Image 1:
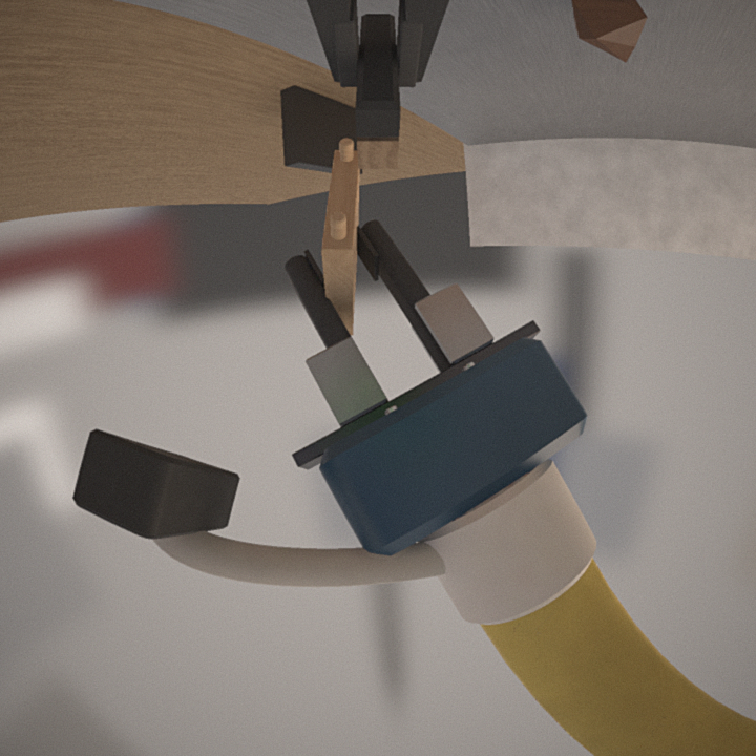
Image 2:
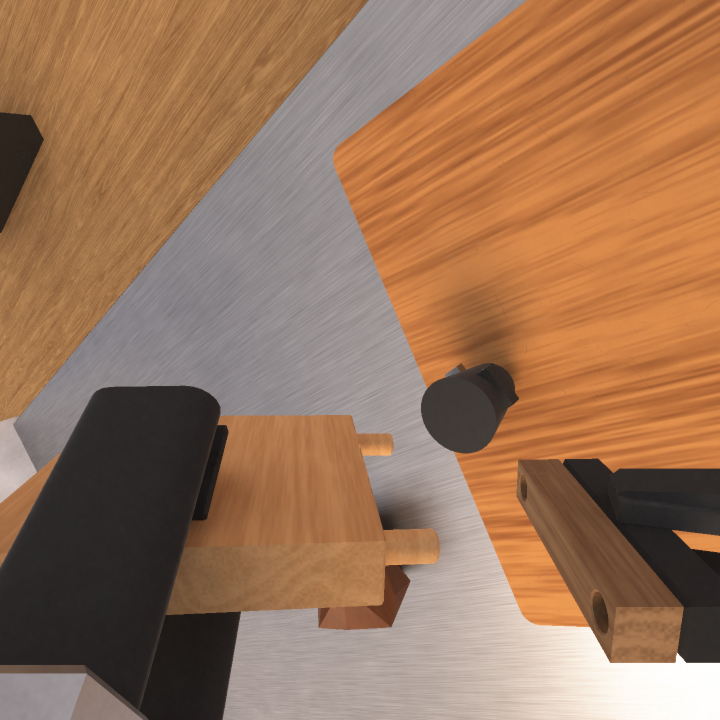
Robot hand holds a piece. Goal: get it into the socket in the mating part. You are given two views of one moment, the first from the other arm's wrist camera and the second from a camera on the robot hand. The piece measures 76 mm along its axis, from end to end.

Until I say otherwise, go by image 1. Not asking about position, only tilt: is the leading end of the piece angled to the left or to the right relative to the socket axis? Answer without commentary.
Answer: right
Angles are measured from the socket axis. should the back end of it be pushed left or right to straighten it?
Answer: right
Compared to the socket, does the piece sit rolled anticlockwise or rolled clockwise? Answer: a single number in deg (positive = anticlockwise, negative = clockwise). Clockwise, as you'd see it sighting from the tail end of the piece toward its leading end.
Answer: 1
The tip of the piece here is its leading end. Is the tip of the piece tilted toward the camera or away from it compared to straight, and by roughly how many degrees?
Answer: Away from the camera, 7°
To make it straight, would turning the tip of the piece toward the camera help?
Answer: Yes
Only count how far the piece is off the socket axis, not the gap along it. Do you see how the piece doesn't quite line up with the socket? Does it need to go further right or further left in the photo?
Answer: It needs to go further right.
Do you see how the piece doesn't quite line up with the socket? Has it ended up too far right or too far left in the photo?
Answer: It's ended up too far left.
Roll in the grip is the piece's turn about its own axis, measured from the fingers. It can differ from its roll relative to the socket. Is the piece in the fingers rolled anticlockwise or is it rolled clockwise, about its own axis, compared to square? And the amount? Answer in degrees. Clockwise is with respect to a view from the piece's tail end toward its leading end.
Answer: anticlockwise, 30 degrees
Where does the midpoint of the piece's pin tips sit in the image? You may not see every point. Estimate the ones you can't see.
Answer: x=342, y=174
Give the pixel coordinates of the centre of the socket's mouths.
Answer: x=378, y=108
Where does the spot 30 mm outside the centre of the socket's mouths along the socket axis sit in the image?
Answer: x=378, y=168
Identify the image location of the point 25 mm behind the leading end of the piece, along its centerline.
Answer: x=343, y=218
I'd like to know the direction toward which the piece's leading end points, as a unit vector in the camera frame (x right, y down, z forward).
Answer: [0.05, -0.38, -0.92]
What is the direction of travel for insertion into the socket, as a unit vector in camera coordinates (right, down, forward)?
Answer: [0.00, -0.27, -0.96]
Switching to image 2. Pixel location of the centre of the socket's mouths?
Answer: x=553, y=537
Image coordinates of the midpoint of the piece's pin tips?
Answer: x=409, y=484
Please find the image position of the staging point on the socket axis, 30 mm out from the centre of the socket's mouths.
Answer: x=420, y=538
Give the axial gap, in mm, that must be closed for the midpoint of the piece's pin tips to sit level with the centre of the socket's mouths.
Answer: 33 mm
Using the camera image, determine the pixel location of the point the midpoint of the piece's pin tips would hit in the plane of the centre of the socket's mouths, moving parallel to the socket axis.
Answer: x=558, y=483
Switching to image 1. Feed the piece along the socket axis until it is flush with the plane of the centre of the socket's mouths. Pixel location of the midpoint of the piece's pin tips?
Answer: x=336, y=110
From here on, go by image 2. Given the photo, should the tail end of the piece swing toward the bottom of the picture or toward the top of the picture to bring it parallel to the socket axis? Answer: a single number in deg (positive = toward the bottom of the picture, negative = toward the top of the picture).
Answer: -1
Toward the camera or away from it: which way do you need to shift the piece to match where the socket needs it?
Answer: Away
